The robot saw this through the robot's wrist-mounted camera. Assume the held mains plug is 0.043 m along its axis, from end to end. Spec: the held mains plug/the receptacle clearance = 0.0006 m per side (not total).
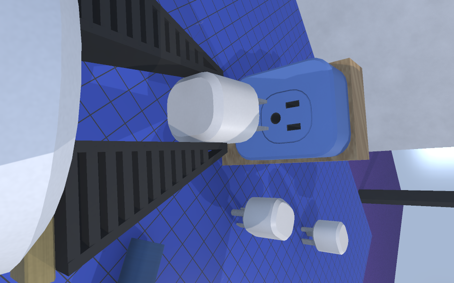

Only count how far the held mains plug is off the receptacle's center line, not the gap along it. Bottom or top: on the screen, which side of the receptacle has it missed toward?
bottom
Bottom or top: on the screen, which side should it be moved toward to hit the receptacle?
top
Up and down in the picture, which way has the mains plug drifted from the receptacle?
Down
